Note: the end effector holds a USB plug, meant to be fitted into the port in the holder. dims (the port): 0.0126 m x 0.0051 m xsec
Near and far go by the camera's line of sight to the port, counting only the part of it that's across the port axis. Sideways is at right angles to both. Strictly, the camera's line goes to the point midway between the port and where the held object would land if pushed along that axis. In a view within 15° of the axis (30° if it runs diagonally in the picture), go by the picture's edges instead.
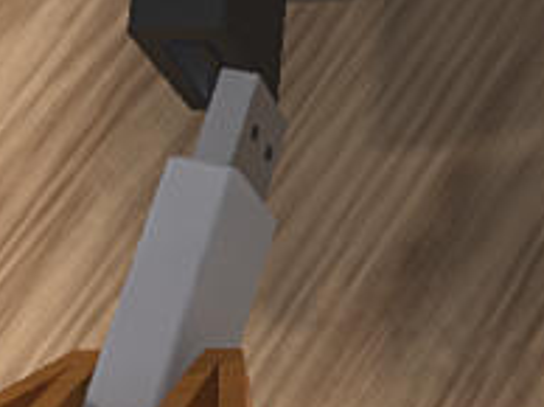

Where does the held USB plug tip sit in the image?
(257, 96)
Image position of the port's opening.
(207, 71)
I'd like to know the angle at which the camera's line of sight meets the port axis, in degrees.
61 degrees
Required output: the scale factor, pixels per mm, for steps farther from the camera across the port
4.2
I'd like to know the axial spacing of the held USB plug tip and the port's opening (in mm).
3.3 mm
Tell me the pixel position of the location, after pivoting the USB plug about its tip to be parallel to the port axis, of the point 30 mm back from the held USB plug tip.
(234, 344)
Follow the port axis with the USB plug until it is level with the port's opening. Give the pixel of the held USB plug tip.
(259, 71)
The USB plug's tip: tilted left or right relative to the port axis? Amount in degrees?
right, 11 degrees
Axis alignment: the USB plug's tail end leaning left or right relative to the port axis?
left
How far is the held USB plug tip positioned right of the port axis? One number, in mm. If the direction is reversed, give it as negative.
5.8
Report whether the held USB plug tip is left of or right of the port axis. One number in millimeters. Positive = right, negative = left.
5.8
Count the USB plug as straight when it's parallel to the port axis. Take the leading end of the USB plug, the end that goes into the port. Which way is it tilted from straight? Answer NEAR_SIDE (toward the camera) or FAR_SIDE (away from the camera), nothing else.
NEAR_SIDE
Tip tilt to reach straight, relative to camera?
4° away from the camera.
